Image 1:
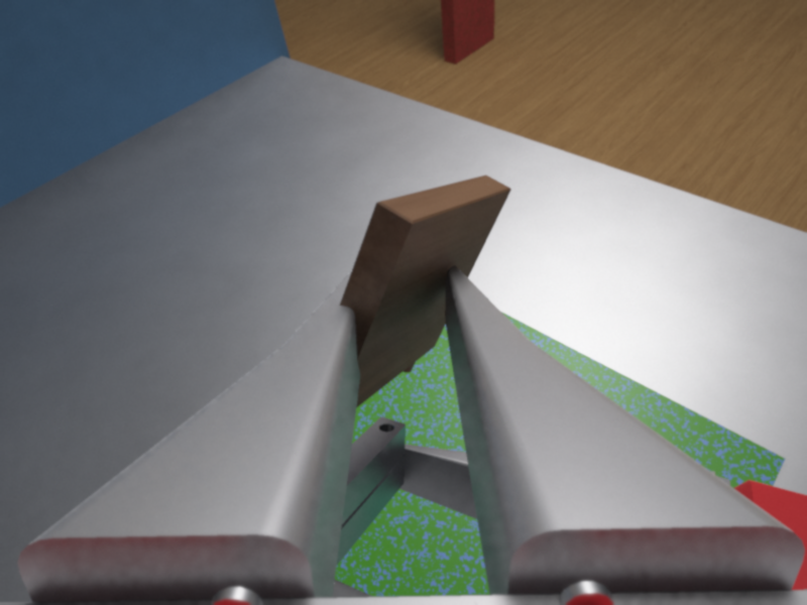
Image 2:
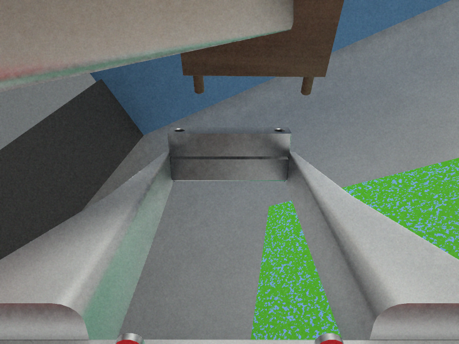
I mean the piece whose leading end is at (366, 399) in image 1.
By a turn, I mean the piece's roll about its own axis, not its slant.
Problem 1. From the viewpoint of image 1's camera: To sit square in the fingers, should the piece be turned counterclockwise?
Yes
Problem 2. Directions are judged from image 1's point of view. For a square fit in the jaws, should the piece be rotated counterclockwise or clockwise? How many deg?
Counterclockwise, 32°
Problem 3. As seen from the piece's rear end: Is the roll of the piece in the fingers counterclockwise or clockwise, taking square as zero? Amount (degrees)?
Clockwise, 32°
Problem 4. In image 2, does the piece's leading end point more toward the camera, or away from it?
Away
